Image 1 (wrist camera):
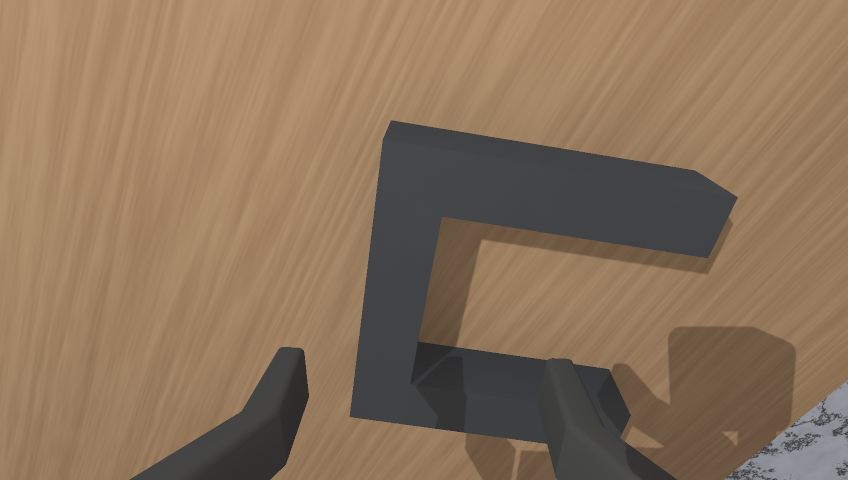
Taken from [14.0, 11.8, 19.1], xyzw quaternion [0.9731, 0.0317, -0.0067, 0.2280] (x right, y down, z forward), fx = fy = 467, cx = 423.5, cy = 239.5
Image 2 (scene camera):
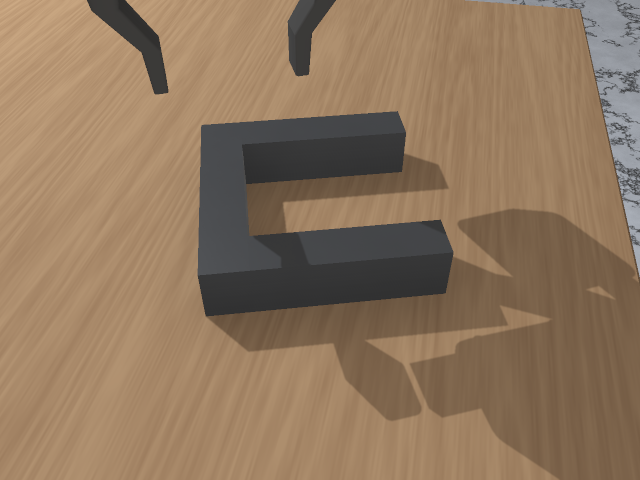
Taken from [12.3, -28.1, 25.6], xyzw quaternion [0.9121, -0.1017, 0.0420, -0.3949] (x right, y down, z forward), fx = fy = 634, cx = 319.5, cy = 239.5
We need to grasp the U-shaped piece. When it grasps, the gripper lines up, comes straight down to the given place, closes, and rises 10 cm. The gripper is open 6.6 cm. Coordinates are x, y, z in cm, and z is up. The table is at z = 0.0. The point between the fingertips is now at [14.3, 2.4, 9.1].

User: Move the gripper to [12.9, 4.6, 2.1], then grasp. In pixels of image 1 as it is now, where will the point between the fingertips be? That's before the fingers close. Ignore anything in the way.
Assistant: [397, 208]

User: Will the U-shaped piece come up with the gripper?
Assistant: No.

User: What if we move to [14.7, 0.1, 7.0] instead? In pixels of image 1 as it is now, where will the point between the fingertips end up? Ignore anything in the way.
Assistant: [433, 387]

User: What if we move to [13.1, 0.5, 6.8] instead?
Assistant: [386, 372]

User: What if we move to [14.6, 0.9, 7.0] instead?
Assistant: [432, 369]

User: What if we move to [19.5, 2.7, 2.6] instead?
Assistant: [557, 267]

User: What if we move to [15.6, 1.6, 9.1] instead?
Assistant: [464, 404]
